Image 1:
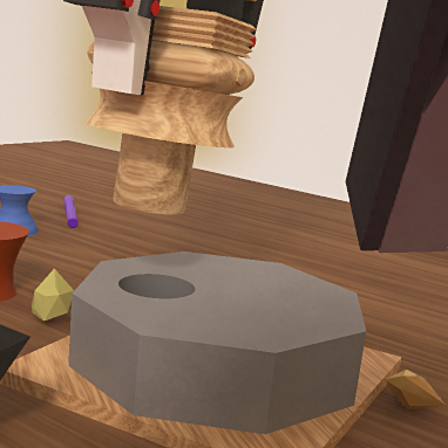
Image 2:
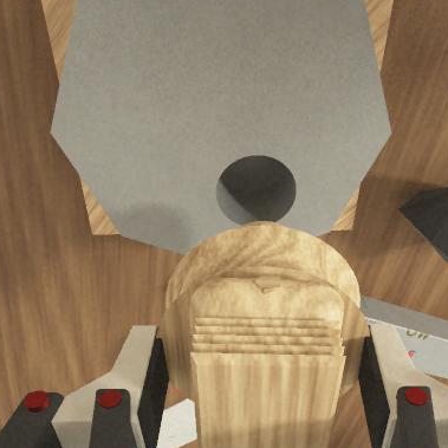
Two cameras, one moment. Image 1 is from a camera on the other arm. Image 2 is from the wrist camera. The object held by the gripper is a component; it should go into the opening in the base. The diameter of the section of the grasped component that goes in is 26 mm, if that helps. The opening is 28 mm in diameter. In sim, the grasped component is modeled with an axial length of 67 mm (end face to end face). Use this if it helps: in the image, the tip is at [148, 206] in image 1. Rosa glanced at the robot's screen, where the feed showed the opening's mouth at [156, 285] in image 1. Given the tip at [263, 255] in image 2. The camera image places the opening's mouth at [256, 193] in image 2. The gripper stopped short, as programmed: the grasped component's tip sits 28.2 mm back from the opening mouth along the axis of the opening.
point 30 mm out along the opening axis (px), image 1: [163, 205]
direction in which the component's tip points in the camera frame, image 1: [-0.16, 0.96, 0.22]
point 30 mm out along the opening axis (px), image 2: [264, 242]
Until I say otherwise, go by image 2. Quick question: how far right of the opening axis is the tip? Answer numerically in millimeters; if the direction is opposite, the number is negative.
-1.1
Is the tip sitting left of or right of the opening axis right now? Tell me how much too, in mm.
left, 1.1 mm
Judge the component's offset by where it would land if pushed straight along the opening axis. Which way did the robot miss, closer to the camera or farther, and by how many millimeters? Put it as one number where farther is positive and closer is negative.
+5.9 mm
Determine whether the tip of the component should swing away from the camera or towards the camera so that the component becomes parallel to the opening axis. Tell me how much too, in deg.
towards, 3°
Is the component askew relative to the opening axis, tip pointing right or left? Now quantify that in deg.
right, 5°
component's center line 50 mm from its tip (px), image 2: [263, 374]
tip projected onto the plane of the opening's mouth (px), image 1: [143, 281]
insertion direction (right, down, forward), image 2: [-0.10, -0.66, 0.75]
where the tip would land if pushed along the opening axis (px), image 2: [255, 208]
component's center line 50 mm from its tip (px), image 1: [170, 64]
